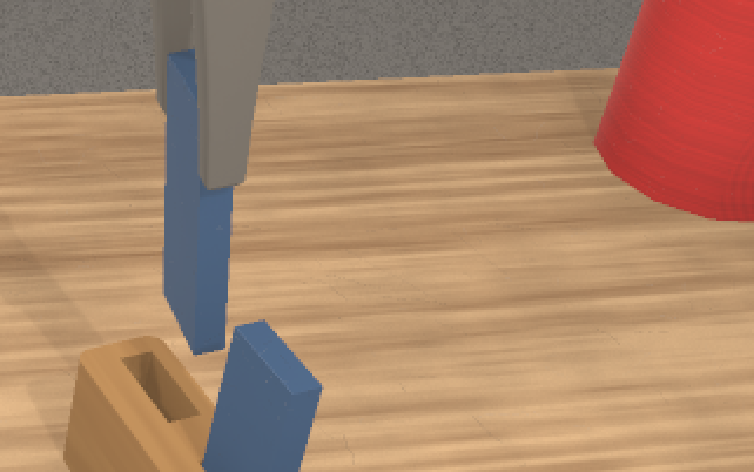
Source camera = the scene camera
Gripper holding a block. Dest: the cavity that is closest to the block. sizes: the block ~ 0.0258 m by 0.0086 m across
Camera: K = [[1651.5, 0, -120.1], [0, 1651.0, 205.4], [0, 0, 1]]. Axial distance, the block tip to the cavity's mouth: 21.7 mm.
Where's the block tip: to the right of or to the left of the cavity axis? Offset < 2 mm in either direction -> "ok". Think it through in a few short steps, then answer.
Leading end at x=193, y=320, cavity at x=159, y=386
Gap along the axis ≈ 21.7 mm
Pushed straight in, it lands at x=180, y=380
Its miss has a component of 18.9 px to the right
Scale that way ≈ 3.66 px/mm
Offset = 18.9 / 3.66 = 5.2 mm
So: Right
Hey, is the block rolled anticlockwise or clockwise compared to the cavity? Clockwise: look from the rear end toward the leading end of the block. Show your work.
Across its leading end, its midline runs from x=177, y=323 to x=208, y=317
Matched to the cavity, that would run from x=179, y=325 to x=207, y=315
So it's rolled about 11° clockwise
So: Clockwise
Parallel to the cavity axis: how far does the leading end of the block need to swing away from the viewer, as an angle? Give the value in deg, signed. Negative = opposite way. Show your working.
Leading end at x=193, y=320
50 mm back along its center line: x=198, y=176
If it were straight, that would be at x=225, y=169
The difference has a component of 10.0 px toward the viewer
At about 2.17 px/mm, that's 10.0 / 2.17 = 4.6 mm
Its rear end leans asin(4.6 / 50) = 5° that way, so its leading end points away from the viewer
So: -5
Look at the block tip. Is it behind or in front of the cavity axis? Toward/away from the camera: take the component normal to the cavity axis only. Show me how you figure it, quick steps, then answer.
Leading end at x=193, y=320, cavity at x=159, y=386
Gap along the axis ≈ 21.7 mm
Pushed straight in, it lands at x=180, y=380
Its miss has a component of 9.7 px away from the viewer
Scale that way ≈ 2.34 px/mm
Offset = 9.7 / 2.34 = 4.1 mm
So: Behind
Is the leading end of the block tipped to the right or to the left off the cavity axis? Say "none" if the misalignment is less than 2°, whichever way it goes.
Right
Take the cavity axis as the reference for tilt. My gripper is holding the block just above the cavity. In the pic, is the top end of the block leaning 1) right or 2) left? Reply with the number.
2
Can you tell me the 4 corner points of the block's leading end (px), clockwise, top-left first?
x=162, y=293, x=192, y=287, x=224, y=349, x=193, y=356
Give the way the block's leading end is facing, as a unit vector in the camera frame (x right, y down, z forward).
[0.09, 0.77, 0.63]
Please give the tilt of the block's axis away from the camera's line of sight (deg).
47°
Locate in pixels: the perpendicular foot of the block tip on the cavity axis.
x=172, y=326
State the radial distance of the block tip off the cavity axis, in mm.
6.6 mm
